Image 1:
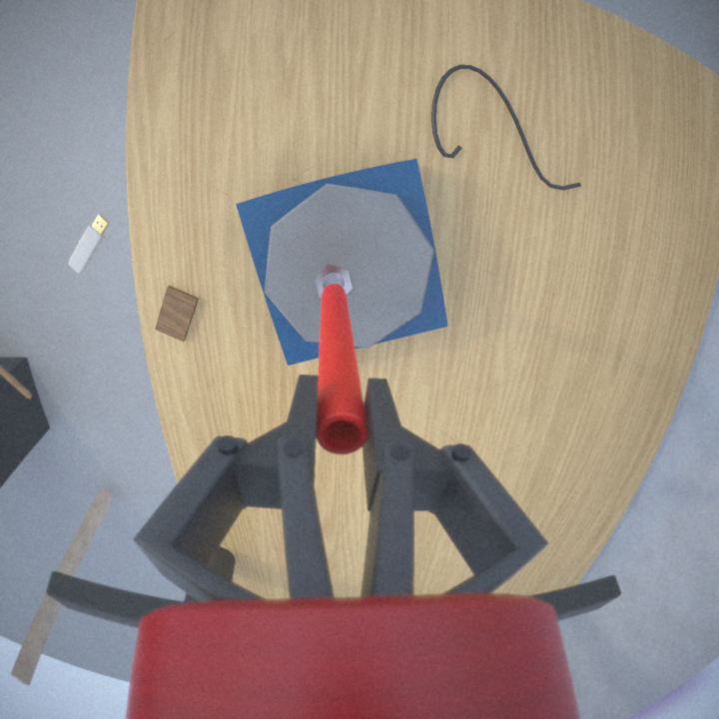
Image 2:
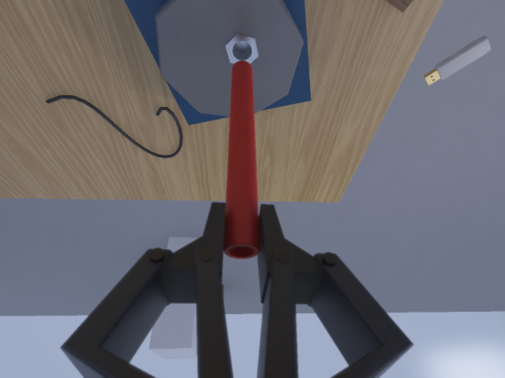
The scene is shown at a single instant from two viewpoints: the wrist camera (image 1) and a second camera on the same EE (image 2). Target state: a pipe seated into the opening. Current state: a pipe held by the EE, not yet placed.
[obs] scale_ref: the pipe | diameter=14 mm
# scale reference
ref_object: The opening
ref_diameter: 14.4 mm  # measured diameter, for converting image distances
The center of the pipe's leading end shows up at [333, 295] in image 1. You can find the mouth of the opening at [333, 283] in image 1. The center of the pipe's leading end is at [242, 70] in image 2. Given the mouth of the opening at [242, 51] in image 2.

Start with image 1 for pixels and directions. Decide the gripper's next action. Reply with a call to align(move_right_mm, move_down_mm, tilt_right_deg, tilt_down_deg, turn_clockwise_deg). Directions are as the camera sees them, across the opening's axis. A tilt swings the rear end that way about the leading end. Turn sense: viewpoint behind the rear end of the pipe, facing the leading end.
align(0.1, 0.0, 0, 0, 0)
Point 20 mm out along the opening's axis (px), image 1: [333, 291]
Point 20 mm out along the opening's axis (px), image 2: [242, 64]
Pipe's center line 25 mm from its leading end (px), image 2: [242, 91]
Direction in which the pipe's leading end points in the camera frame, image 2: [-0.02, -0.79, 0.62]
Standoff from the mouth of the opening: 28 mm
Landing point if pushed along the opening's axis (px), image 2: [242, 51]
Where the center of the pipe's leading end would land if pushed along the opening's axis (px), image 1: [333, 283]
